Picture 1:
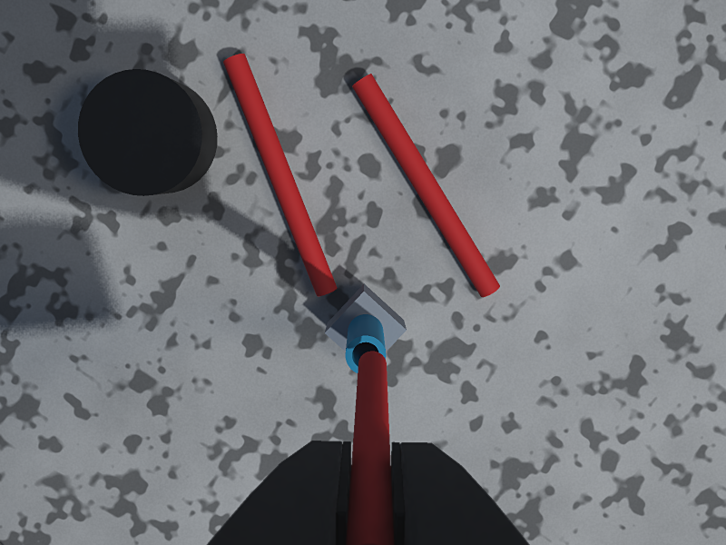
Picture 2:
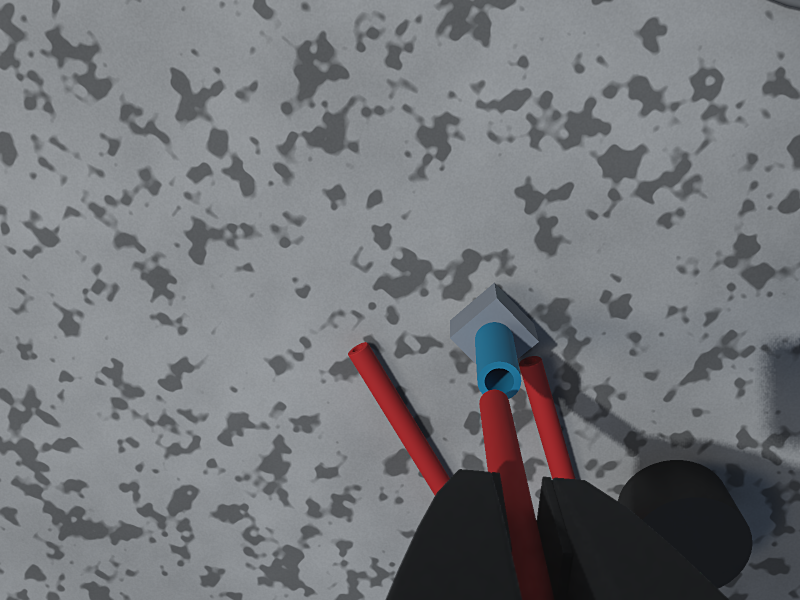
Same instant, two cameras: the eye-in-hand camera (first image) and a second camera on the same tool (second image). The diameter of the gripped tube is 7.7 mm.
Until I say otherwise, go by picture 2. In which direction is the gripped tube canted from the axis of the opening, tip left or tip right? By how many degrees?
2° left

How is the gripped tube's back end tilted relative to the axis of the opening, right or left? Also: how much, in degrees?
2° right

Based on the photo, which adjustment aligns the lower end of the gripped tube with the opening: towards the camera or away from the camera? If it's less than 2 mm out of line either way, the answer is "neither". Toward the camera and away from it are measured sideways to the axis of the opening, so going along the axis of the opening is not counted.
neither

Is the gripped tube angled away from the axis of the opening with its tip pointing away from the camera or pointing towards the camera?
away

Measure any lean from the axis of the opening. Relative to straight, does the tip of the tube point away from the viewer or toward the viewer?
away
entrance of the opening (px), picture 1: (365, 355)
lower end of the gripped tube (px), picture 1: (372, 364)
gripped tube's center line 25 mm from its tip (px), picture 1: (371, 402)
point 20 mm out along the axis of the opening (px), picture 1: (365, 376)
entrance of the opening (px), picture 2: (499, 381)
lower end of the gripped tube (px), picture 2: (494, 403)
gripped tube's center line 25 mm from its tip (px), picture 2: (502, 447)
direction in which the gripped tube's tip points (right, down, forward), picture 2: [0.05, -0.26, 0.96]
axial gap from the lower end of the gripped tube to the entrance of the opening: 11.6 mm
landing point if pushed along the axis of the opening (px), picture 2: (492, 383)
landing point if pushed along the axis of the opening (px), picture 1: (372, 352)
